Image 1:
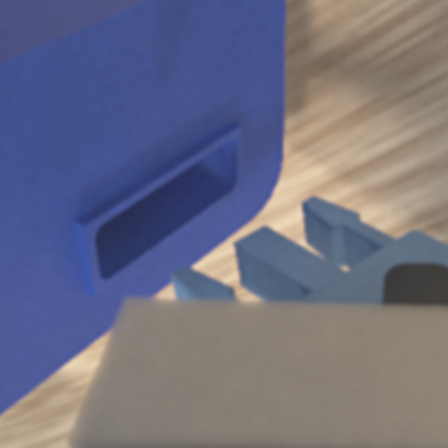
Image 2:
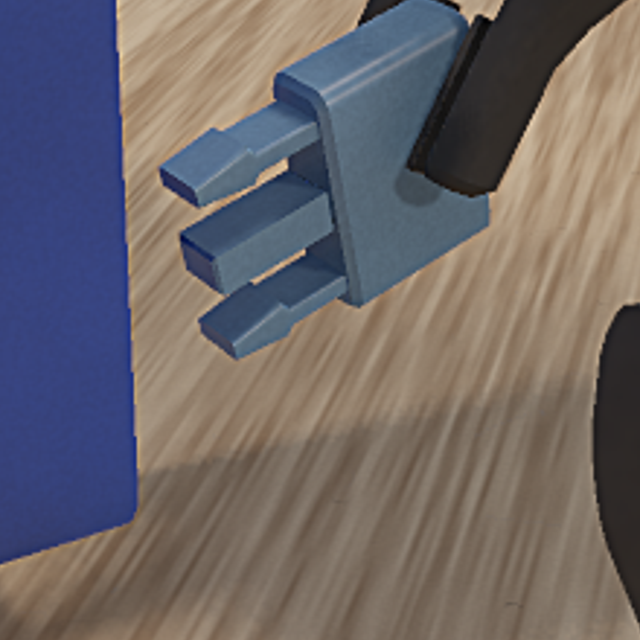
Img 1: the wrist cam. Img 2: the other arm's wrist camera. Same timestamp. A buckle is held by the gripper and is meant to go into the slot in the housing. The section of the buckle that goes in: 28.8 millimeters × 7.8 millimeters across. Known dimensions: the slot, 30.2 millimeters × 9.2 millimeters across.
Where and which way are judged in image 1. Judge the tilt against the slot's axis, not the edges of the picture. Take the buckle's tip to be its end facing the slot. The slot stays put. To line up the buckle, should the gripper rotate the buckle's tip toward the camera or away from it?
Rotate the tip 14.3° toward the camera.
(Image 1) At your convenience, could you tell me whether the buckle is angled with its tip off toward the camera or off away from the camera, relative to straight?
Away
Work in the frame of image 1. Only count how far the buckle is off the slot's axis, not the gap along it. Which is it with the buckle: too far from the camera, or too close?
Too far from the camera, 3 mm.
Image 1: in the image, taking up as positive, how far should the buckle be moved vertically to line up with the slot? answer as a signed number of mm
+2 mm
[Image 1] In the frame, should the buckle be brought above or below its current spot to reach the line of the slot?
Above
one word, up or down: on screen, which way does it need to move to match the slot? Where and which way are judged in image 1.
up
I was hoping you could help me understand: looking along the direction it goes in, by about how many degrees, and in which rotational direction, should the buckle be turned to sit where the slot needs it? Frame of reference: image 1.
3.3° clockwise
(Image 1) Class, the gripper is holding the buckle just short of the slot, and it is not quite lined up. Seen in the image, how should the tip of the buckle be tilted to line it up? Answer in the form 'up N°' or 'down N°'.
down 5.8°
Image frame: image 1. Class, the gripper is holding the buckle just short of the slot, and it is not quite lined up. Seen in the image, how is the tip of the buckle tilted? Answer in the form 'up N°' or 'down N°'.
up 5.8°
